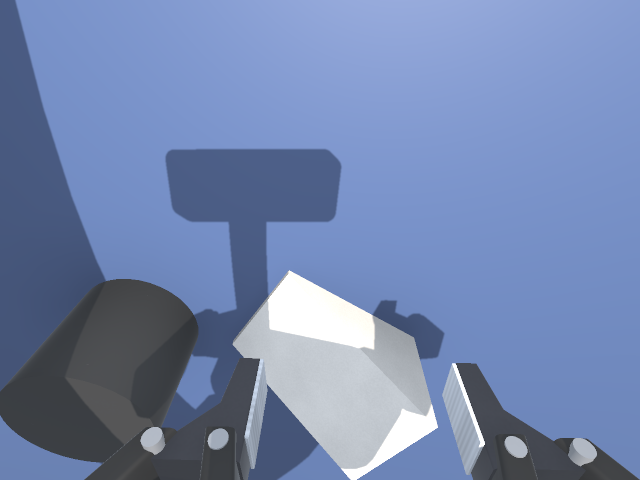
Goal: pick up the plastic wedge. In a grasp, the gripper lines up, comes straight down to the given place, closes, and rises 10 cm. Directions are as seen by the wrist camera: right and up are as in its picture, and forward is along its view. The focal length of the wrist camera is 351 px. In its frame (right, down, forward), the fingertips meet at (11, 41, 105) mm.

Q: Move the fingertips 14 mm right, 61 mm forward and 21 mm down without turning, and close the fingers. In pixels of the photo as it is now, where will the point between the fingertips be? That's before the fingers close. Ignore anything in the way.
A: (371, 370)

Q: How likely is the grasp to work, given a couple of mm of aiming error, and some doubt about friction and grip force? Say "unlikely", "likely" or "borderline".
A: unlikely
